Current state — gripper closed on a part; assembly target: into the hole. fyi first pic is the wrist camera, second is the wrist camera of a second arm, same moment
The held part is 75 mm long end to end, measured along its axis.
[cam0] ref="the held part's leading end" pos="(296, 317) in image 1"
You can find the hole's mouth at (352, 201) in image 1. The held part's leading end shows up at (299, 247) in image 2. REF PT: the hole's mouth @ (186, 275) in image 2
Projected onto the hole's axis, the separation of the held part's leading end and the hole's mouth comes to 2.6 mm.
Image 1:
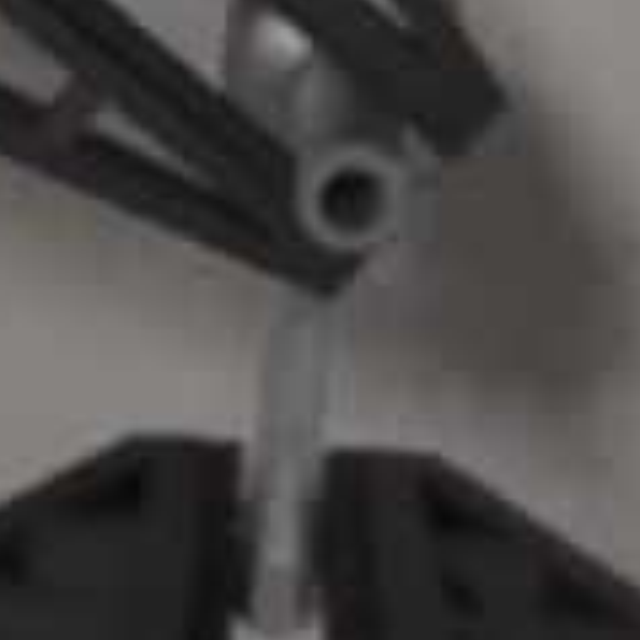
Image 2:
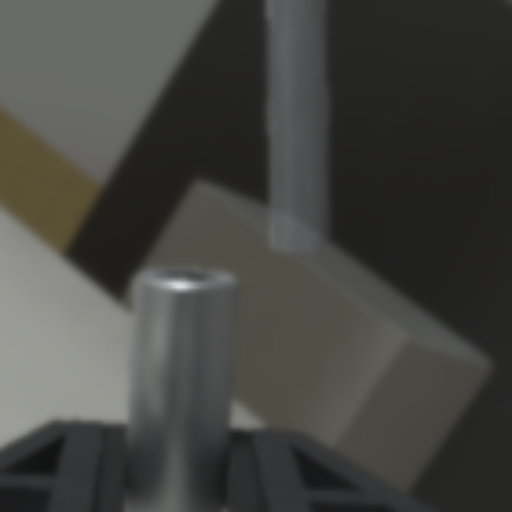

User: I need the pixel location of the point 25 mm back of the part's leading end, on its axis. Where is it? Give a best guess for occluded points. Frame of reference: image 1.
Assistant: (291, 390)
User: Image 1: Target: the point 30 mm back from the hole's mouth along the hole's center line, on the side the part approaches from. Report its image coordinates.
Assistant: (357, 321)
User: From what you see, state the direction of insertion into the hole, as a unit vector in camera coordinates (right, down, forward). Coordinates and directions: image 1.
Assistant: [0.04, -0.35, 0.94]
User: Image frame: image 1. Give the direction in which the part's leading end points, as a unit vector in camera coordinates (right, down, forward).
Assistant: [0.05, -0.24, 0.97]
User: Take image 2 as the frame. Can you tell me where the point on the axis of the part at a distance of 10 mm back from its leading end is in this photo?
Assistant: (298, 134)
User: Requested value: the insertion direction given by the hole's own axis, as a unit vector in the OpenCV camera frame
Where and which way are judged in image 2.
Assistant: [-0.04, 0.97, 0.24]
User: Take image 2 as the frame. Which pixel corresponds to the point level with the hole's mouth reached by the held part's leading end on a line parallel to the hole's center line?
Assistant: (297, 276)
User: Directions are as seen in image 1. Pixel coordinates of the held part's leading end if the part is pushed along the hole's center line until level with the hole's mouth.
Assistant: (296, 307)
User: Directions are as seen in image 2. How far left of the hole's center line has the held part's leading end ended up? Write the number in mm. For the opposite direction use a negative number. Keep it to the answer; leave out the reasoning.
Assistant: -9.7
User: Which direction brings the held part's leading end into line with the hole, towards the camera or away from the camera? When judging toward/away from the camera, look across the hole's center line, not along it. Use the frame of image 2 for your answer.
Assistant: Towards
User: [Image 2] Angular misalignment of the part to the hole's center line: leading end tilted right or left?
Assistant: Right
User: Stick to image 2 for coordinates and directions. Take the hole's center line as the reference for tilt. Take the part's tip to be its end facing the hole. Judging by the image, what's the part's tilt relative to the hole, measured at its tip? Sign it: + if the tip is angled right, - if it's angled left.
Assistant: 4.4°
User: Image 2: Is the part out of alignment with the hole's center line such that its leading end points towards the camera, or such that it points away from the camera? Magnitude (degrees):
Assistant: 4.9 deg away
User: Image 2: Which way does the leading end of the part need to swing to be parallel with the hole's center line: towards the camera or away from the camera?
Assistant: Towards
